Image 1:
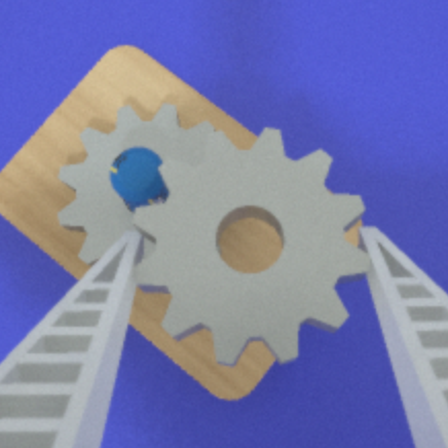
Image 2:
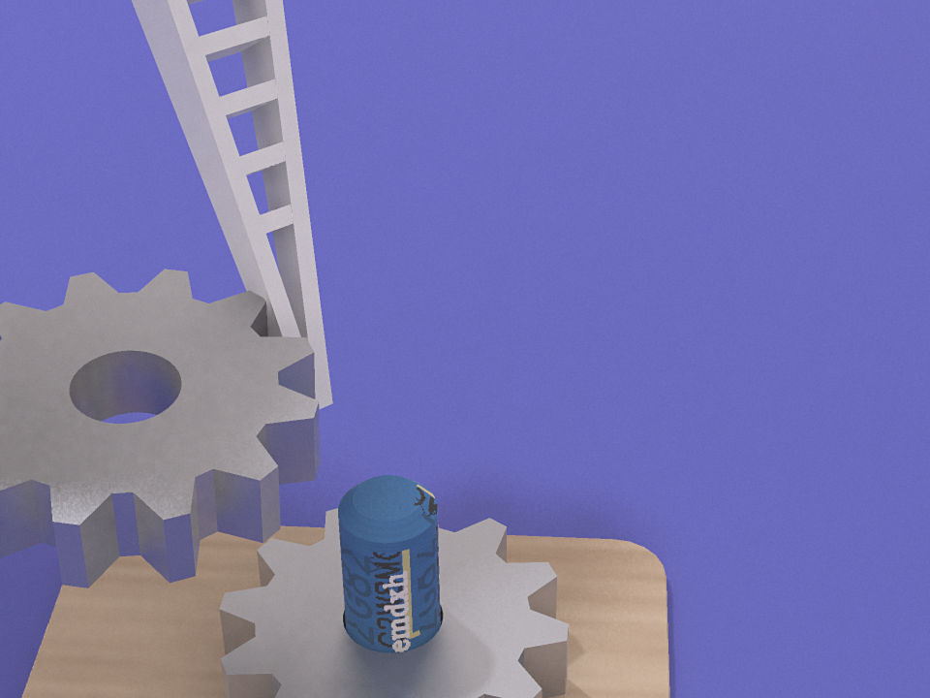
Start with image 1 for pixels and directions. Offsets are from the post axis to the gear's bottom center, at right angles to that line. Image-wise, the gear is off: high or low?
Low

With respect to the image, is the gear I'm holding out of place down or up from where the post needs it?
down

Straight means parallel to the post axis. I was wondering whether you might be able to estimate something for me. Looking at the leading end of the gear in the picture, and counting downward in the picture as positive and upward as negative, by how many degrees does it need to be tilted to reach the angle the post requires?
-4°

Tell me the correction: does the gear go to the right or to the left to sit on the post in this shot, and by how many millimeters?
To the left, 26.6 millimeters
